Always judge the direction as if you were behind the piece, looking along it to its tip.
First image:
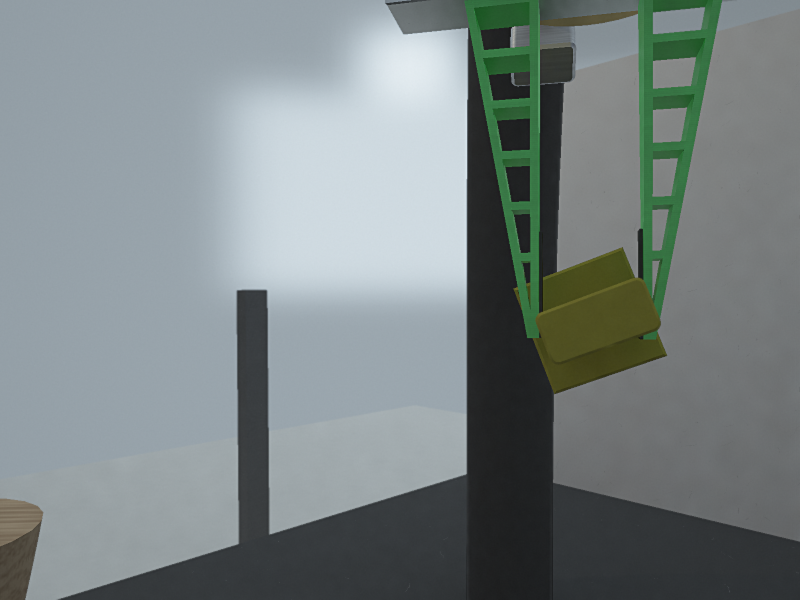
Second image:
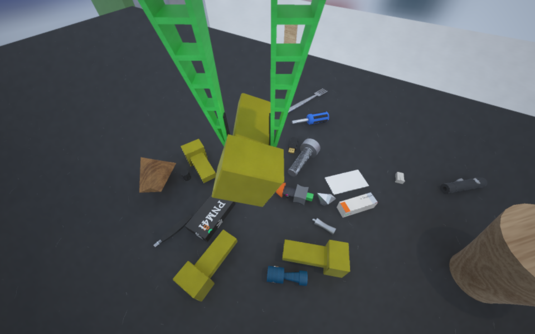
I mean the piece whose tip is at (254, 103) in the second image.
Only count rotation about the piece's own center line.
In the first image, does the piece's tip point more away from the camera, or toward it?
toward

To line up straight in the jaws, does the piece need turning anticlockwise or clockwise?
anticlockwise

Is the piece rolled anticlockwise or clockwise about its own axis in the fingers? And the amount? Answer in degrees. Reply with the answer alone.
clockwise, 21°
